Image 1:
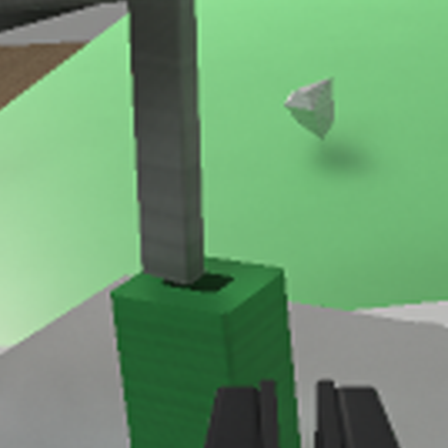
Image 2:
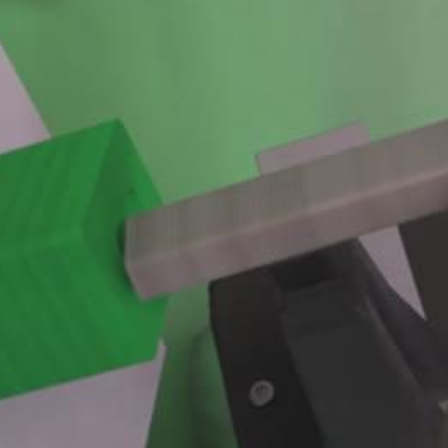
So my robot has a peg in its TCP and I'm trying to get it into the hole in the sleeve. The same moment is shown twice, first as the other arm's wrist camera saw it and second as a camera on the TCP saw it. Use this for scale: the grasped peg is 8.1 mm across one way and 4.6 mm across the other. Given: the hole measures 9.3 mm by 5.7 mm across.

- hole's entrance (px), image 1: x=197, y=281
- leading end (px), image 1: x=173, y=271
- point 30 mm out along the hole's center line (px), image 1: x=173, y=66
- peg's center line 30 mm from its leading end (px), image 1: x=164, y=65
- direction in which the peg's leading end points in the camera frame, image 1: [0.02, 0.93, 0.36]
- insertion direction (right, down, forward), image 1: [0.10, 0.96, 0.25]
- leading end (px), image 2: x=135, y=257
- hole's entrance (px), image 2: x=135, y=234
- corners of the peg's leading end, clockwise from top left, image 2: x=127, y=212, x=145, y=250, x=143, y=305, x=124, y=266
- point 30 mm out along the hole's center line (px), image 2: x=444, y=147
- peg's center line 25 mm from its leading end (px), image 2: x=400, y=177
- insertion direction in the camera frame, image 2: [-0.94, 0.28, 0.19]
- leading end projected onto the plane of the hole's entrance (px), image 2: x=127, y=260
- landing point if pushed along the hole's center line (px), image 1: x=173, y=276
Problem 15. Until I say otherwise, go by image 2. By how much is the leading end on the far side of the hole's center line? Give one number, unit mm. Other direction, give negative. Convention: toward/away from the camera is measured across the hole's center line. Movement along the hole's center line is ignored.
-3.6
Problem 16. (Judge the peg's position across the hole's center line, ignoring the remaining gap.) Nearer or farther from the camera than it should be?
nearer
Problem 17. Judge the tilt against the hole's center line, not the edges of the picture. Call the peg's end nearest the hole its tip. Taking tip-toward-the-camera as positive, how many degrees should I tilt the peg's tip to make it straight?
-8 degrees
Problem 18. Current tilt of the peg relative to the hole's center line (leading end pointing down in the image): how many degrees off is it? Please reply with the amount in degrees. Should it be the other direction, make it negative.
1
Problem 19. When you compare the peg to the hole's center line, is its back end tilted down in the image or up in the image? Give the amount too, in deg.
up, 1°
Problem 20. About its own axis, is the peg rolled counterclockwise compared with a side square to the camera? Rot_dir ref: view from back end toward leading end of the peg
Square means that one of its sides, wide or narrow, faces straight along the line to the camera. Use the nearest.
yes
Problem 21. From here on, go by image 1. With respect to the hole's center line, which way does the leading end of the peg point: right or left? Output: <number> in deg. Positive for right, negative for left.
-4
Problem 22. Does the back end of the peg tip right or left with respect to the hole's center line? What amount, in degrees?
right, 4°
